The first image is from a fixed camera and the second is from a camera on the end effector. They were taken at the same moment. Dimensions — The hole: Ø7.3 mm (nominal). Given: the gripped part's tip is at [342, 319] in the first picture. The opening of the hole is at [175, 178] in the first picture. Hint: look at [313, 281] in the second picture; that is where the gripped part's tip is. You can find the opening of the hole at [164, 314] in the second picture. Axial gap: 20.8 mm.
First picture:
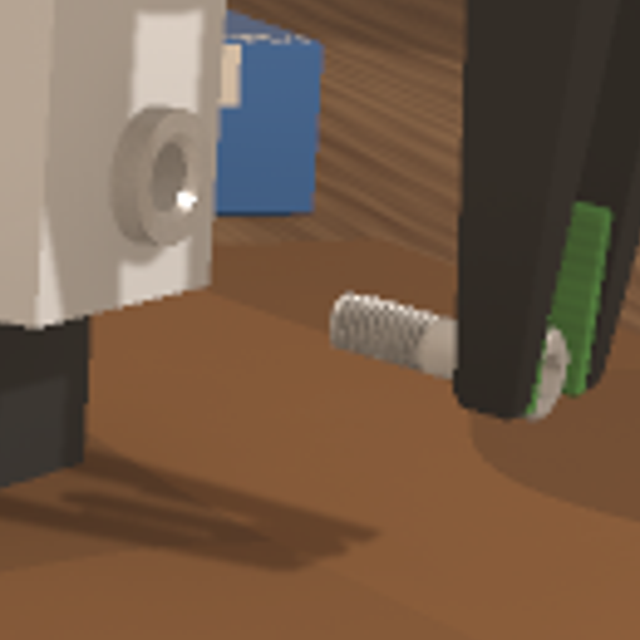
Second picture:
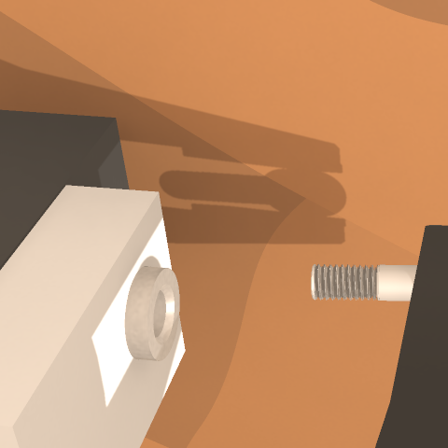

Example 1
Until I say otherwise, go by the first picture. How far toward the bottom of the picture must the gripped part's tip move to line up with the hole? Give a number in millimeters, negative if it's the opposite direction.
-11
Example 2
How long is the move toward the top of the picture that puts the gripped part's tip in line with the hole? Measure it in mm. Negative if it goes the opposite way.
+11
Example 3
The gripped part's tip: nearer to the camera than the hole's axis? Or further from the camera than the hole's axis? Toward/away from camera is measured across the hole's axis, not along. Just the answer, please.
Further
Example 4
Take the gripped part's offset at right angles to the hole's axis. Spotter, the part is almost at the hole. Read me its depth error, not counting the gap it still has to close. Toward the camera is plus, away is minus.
-2 mm
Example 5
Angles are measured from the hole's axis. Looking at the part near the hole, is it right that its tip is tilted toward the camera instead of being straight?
Yes
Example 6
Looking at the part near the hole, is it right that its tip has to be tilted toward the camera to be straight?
No
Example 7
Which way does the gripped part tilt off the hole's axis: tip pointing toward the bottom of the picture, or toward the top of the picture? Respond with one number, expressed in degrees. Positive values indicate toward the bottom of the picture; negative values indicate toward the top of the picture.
-5
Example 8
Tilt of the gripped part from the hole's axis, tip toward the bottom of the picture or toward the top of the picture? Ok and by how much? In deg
5° up
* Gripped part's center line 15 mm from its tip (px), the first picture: [474, 355]
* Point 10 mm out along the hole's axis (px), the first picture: [258, 191]
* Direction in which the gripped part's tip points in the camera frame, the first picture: [-0.86, -0.19, 0.47]
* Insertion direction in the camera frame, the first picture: [-0.86, -0.10, 0.50]
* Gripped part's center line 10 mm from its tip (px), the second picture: [374, 282]
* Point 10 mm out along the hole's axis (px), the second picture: [227, 319]
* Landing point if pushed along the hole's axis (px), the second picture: [187, 272]
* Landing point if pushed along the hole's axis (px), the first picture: [167, 288]
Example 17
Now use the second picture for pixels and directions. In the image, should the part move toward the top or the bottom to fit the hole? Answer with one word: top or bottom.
bottom
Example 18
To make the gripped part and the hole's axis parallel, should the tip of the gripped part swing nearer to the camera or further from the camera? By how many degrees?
4° further
